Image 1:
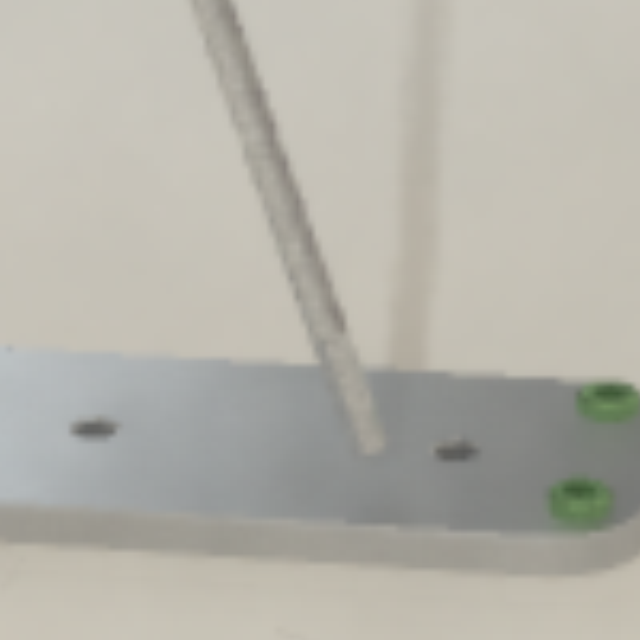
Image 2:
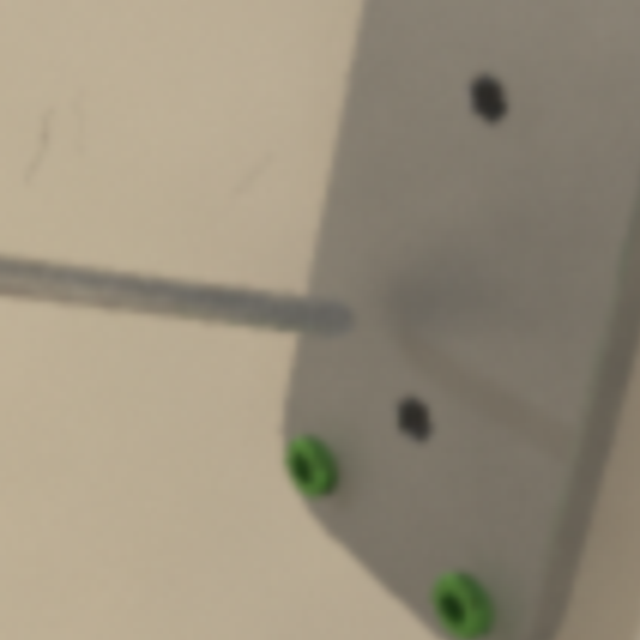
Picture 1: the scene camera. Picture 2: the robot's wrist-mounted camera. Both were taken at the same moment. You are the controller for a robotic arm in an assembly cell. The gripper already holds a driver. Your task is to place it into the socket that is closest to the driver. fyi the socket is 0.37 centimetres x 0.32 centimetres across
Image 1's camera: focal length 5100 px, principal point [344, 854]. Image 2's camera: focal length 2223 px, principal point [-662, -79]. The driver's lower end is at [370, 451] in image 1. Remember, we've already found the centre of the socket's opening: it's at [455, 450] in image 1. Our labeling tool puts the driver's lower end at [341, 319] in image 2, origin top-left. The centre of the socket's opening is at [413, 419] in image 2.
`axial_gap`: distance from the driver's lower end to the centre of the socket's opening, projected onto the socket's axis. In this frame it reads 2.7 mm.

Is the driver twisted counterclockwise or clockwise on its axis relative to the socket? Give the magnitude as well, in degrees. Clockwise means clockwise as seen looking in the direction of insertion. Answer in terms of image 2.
Hard to tell from this view: probably between 19.0° clockwise and 37.0° counterclockwise. A closer look or another angle would help.
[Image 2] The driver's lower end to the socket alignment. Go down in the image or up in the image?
Down
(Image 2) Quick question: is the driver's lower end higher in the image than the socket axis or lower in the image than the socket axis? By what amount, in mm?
8.6 mm higher
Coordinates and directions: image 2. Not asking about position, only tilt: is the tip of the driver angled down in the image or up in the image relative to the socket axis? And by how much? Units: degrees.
11.8° down
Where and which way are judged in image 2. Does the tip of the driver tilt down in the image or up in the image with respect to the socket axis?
Down
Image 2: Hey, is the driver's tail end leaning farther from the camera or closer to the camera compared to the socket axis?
Closer
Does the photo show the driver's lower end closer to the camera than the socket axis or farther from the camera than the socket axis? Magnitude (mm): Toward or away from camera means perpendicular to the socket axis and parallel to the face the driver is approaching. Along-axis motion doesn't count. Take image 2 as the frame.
1.4 mm farther
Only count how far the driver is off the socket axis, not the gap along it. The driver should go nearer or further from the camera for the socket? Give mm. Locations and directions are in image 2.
Nearer, 1.4 mm.
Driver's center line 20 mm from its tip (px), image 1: [285, 212]
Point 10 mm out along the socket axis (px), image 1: [455, 332]
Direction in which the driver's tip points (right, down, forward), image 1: [0.32, 0.87, 0.37]
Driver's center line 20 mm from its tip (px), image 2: [157, 295]
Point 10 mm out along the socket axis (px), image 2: [305, 440]
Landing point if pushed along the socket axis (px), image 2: [369, 314]
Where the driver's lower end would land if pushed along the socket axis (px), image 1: [370, 482]
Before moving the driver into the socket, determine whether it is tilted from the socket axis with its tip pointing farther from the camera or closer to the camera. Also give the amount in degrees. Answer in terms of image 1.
6.8° closer
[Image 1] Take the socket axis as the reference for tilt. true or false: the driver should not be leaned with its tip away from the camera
false
